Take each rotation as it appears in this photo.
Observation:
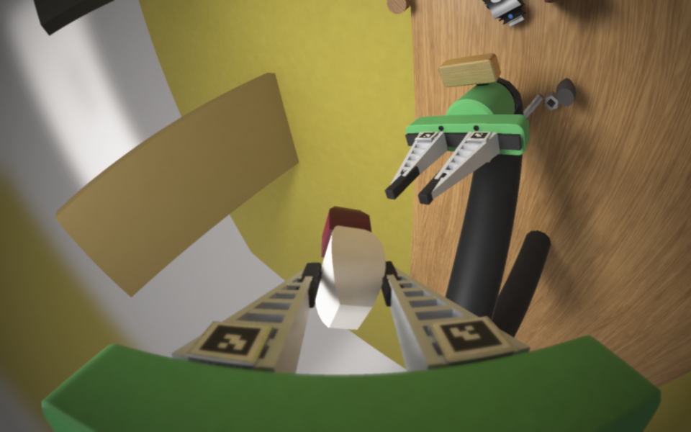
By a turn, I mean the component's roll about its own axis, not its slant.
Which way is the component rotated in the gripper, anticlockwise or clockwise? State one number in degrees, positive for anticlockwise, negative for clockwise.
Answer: -15
